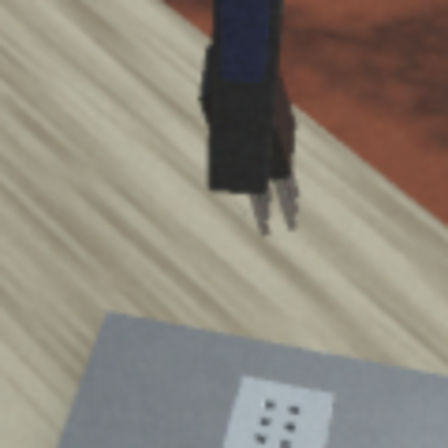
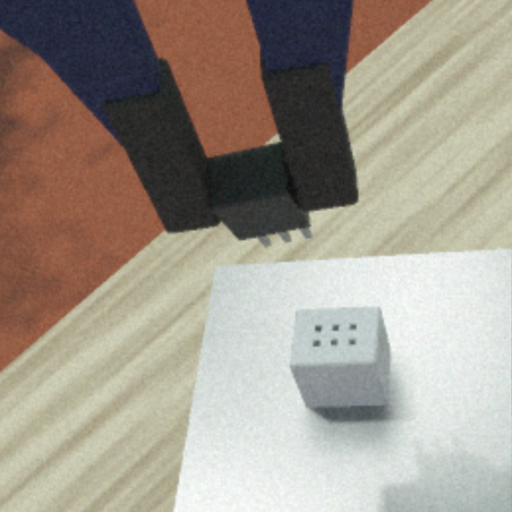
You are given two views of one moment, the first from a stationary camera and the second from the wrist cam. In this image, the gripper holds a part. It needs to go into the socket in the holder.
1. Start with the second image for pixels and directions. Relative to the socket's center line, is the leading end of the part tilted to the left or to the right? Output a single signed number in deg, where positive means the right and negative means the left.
7
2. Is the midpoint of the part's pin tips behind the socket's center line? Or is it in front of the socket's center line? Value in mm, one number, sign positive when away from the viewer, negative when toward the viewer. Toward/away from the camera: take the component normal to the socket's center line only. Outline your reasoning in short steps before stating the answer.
The second image: leading end at [286, 229], socket at [334, 334]
The first image: leading end at [280, 214], socket at [277, 423]
Let g be the gap along the axis, d the offset away from the second image's camera, and s the offset to the right in the second image
s ≈ -2.2 mm
In the second image it looks 18.7 mm out along the axis: 0.6 g + 0.8 d + 0.01 s = 18.7
In the first image it looks -3.6 mm across the axis (right is positive): 0.96 d + 0.27 s = -3.6
Solving: g = 35.4 mm, d = -3.1 mm
So: -3.1
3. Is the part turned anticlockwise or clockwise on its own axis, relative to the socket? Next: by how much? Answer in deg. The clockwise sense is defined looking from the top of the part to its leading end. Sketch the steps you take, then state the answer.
Across its leading end, its midline runs from [263, 234] to [310, 224]
Matched to the socket, that would run from [263, 230] to [310, 227]
So it's rolled about 8° anticlockwise
So: anticlockwise, 8°
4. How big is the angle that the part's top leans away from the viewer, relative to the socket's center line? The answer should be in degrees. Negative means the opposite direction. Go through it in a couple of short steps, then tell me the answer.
Leading end at [286, 229]
20 mm back along its center line: [251, 182]
If it were straight, that would be at [255, 138]
The difference has a component of 32.8 px toward the viewer
At about 4.88 px/mm, that's 32.8 / 4.88 = 6.7 mm
Its top leans asin(6.7 / 20) = 20° that way, so its leading end points away from the viewer
So: -20
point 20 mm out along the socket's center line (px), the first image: [294, 316]
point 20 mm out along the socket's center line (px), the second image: [314, 270]
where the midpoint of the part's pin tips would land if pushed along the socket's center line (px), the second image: [328, 351]
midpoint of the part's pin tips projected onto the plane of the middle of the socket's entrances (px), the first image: [252, 413]
